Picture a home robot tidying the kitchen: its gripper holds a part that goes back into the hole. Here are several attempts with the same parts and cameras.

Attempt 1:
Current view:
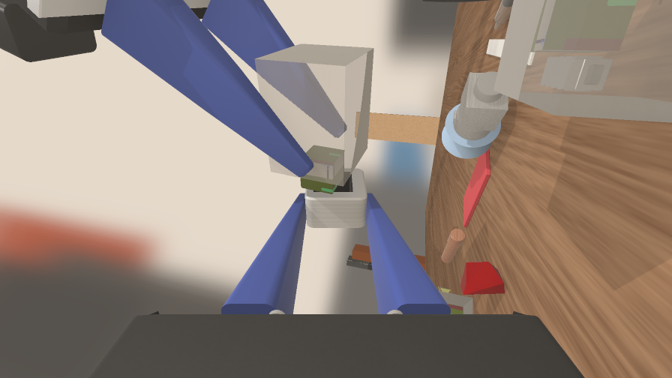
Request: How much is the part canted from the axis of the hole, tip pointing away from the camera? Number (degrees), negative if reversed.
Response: 0
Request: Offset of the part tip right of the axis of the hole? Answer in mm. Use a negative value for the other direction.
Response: -6.5
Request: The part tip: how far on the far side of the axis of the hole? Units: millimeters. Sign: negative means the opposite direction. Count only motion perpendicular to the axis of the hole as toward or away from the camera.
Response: -1.6

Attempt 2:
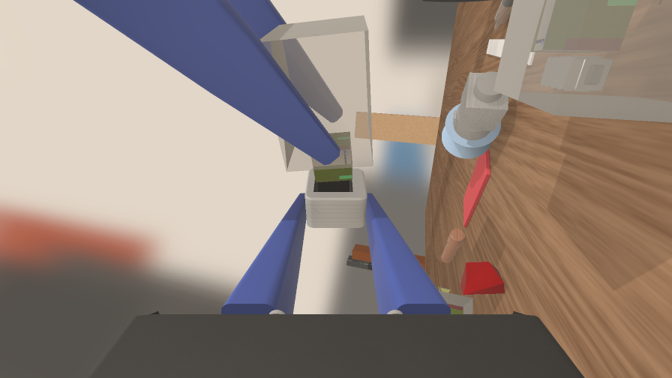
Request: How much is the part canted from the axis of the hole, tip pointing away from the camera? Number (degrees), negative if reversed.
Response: +2
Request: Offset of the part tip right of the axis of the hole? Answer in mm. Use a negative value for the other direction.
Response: +0.9
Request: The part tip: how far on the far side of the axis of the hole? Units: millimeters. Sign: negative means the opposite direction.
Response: -9.2

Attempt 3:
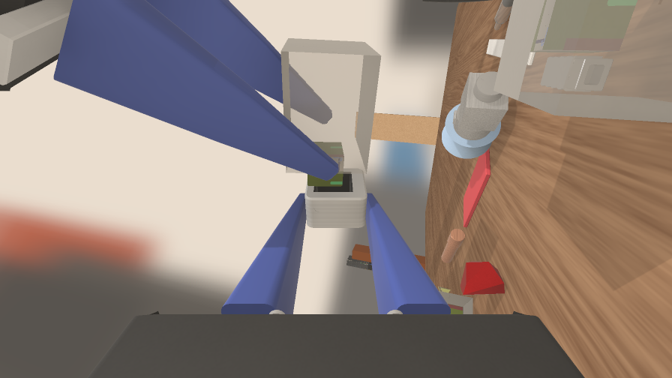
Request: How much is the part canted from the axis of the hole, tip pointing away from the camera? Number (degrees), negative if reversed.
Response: -1
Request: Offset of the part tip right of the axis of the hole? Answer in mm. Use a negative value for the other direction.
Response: -5.7
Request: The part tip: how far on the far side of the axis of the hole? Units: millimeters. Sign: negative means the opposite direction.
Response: -0.4

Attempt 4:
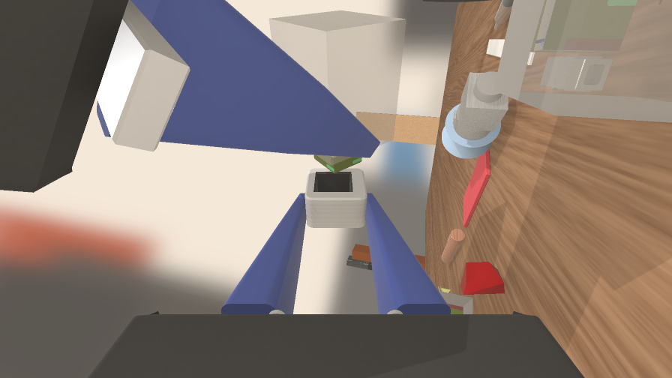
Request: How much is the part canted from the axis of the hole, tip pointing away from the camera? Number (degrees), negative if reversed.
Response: +3
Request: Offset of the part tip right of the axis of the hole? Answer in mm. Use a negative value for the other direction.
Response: +2.7
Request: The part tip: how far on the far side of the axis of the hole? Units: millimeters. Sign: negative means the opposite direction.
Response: -0.2

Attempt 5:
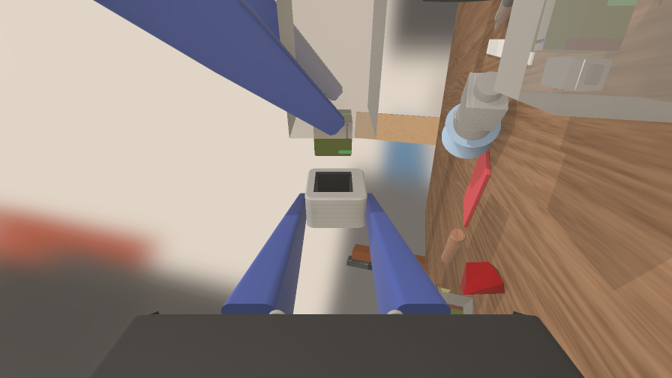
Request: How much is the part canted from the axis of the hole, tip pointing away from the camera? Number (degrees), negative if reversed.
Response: 0
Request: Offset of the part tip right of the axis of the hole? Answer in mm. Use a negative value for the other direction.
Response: 0.0
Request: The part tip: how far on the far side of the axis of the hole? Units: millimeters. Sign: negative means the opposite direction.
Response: 0.0

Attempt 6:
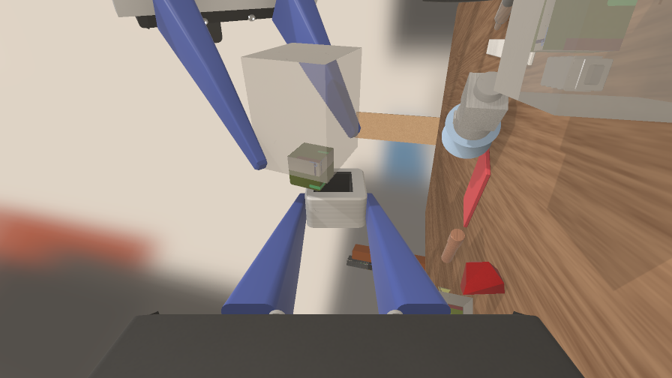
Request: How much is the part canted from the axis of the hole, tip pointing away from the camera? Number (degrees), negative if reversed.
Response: 0
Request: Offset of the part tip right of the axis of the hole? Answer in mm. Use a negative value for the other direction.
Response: -13.2
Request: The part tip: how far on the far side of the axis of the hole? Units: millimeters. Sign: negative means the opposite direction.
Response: +2.2
